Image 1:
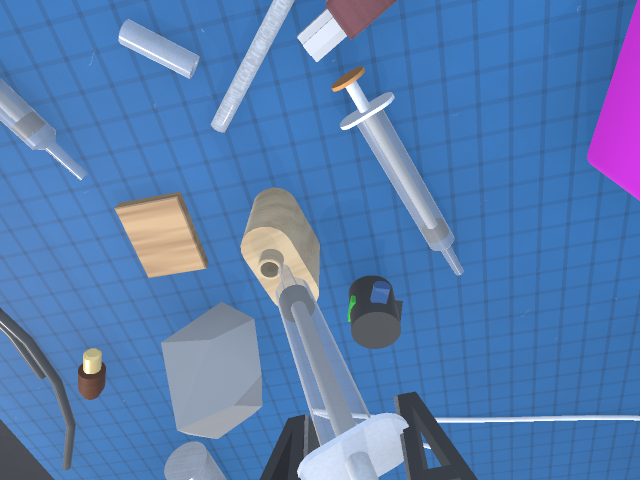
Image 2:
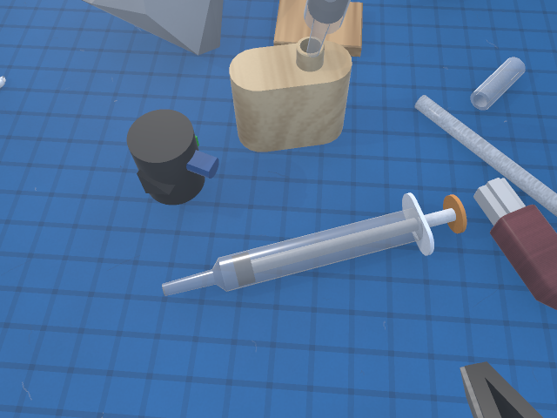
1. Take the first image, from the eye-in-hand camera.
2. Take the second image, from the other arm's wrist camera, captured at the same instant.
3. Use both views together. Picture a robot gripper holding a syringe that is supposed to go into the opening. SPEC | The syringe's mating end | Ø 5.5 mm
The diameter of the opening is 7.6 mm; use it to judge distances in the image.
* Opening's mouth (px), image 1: (269, 269)
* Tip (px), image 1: (283, 269)
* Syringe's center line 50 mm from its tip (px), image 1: (309, 337)
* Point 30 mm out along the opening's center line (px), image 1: (260, 319)
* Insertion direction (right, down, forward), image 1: [0.01, -0.52, 0.86]
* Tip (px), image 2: (312, 51)
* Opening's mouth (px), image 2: (310, 45)
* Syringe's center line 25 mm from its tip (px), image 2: (325, 8)
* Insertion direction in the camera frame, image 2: [0.01, 0.49, 0.87]
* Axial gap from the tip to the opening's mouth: 3.1 mm
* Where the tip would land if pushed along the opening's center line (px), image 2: (312, 58)
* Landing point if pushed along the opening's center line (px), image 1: (284, 265)
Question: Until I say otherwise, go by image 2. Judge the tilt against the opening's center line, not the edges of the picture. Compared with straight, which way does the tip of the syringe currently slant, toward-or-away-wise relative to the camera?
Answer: Away from the camera
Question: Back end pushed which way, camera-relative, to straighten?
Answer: Away from the camera.
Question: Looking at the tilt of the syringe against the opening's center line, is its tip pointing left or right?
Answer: Left
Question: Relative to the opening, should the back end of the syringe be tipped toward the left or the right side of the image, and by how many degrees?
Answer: Toward the left side, 7 degrees
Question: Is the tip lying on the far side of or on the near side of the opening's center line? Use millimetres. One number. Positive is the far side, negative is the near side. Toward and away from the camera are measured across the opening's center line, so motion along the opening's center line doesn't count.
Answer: -6.3
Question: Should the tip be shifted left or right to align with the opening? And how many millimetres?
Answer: Left, 1.0 mm
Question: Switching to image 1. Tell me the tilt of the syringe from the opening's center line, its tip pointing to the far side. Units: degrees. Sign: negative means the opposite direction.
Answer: +13
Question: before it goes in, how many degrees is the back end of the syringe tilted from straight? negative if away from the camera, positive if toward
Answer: +13°
